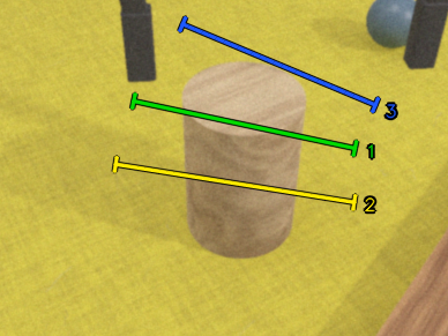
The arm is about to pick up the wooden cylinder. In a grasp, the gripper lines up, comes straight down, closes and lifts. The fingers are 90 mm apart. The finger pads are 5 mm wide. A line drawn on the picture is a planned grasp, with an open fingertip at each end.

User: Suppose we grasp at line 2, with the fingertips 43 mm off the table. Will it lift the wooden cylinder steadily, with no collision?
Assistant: No
